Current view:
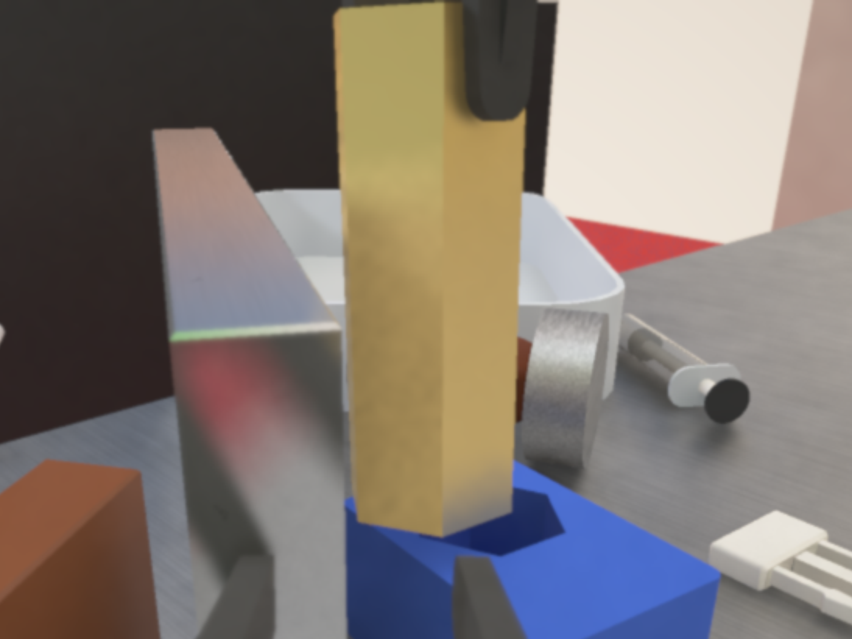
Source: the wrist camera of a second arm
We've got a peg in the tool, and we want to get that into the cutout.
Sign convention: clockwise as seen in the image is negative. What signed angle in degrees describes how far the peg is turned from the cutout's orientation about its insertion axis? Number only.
2

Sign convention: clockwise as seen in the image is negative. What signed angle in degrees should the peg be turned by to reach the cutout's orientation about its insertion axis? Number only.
-2

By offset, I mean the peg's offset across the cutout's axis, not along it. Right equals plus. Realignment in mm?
11.3 mm

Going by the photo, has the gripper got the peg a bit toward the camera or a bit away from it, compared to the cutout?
A bit toward the camera, 10.3 mm.

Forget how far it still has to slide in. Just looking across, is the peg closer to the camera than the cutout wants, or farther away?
closer

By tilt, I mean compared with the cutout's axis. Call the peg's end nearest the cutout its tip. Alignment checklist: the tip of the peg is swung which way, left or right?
right

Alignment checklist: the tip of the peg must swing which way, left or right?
left

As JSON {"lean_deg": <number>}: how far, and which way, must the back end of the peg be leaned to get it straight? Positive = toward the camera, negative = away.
{"lean_deg": 3}

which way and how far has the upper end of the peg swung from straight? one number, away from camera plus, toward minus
+3°
